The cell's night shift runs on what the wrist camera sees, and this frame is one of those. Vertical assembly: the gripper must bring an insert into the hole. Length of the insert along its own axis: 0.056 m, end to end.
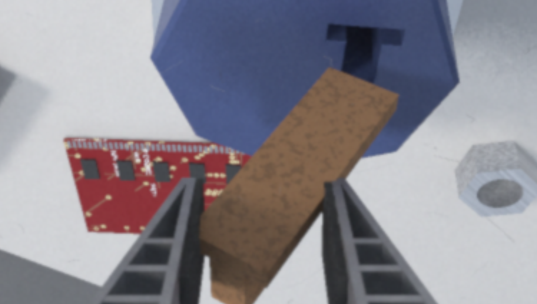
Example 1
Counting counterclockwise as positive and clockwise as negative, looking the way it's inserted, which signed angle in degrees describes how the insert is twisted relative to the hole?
3°

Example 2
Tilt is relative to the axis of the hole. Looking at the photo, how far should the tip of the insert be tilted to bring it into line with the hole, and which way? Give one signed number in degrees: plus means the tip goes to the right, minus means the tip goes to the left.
-28°

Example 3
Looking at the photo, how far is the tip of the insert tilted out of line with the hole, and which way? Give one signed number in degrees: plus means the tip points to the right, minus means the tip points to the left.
28°

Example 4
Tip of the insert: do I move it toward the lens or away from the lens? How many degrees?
Toward the lens, 5°

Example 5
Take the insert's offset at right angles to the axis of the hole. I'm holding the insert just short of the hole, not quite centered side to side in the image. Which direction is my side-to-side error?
Leftward.

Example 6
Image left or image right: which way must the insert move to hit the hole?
Image right

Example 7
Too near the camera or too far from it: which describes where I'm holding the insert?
Too far from it.

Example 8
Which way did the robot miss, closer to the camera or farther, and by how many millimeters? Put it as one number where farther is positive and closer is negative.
+5 mm

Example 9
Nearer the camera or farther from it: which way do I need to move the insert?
Nearer the camera.
